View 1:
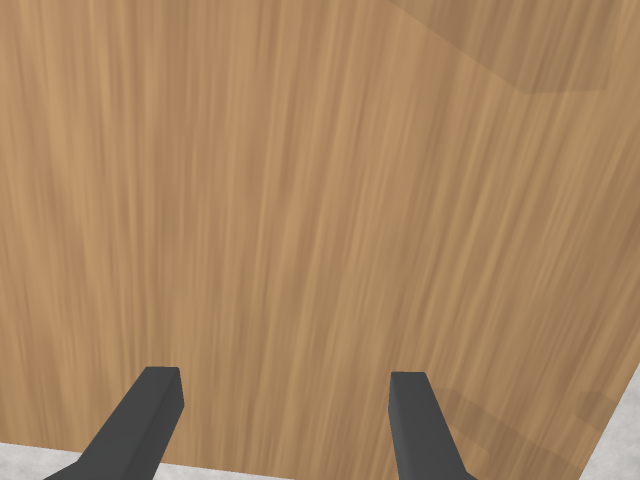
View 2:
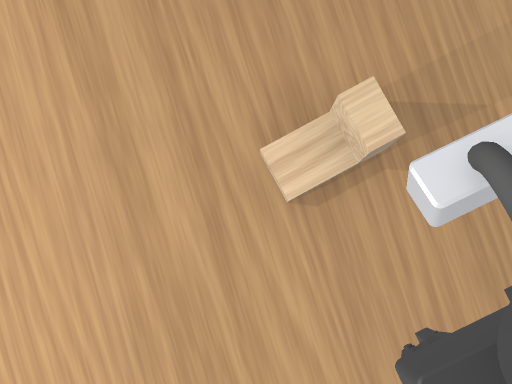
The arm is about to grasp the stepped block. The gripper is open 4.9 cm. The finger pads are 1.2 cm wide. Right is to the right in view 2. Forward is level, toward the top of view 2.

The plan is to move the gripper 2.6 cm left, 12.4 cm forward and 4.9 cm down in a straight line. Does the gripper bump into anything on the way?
Yes.
